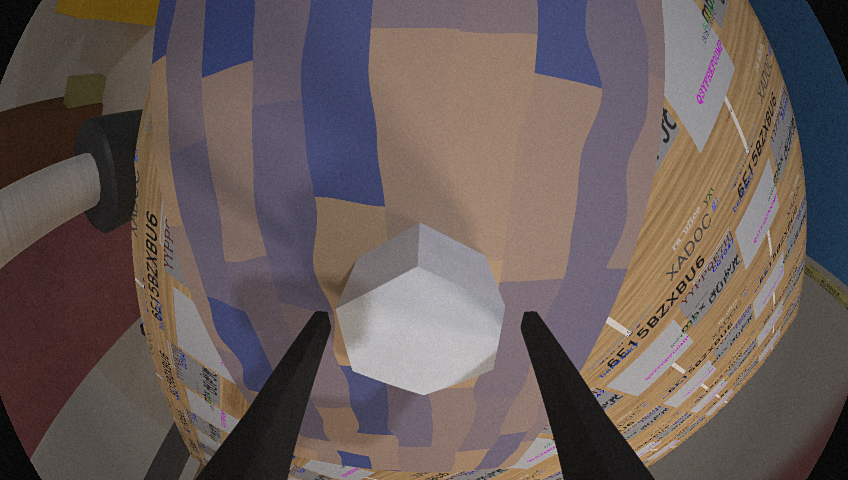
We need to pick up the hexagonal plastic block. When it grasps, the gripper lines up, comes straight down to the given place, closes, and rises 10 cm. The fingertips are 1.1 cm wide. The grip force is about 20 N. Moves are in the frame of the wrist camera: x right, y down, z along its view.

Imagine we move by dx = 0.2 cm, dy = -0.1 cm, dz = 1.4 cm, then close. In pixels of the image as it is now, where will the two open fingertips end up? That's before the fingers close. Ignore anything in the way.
(342, 310) and (516, 310)

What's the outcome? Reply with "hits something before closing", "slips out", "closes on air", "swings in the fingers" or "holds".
holds
